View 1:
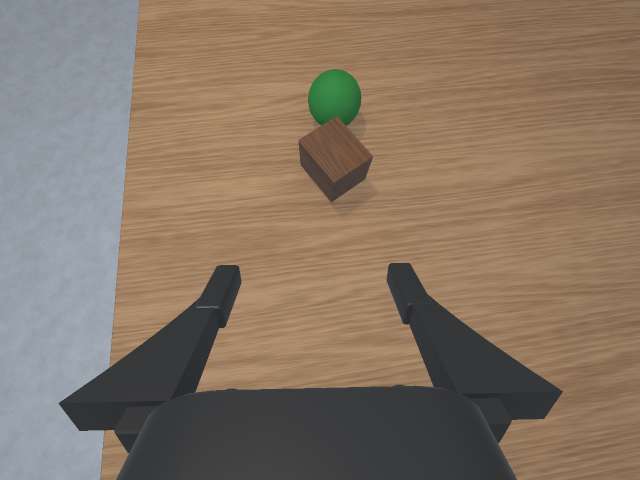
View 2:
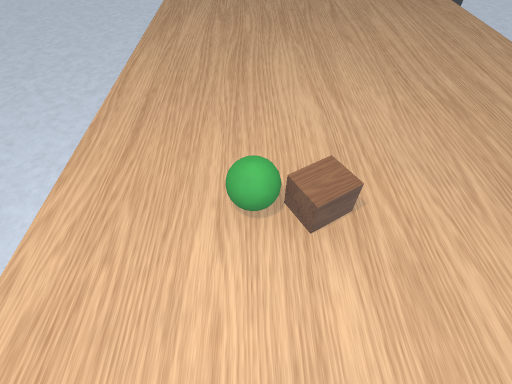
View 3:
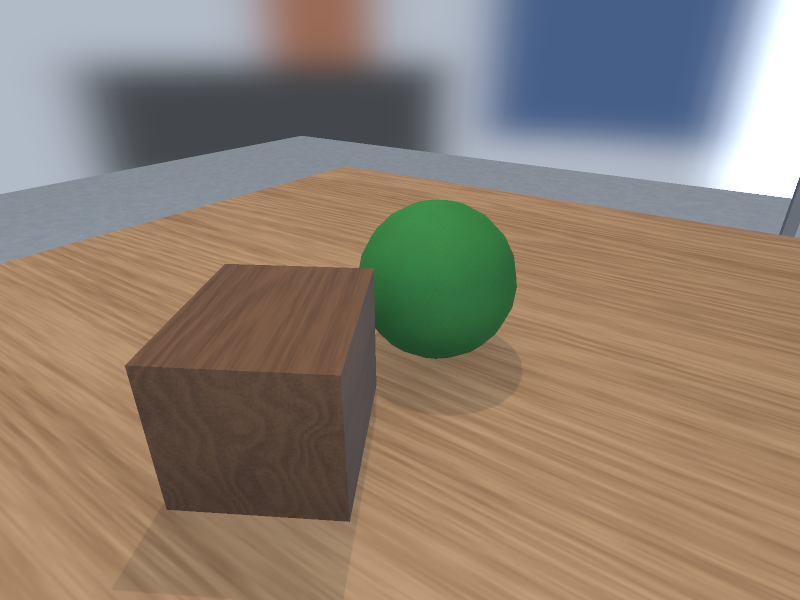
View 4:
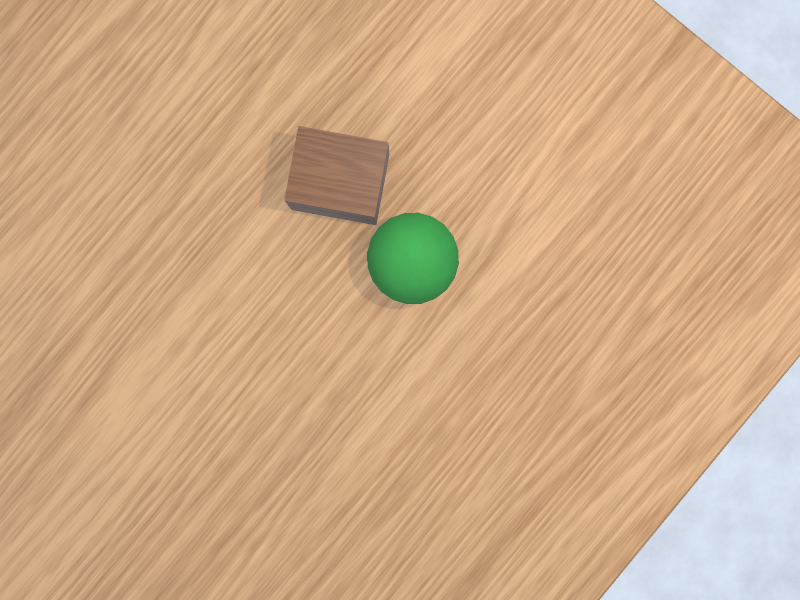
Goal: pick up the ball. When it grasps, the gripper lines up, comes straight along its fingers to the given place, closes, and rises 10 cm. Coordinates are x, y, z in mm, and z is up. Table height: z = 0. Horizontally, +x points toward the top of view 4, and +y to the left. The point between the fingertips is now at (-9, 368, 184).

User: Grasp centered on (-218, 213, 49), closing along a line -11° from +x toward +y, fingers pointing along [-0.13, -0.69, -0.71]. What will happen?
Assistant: A finger hits the ball on the way in.
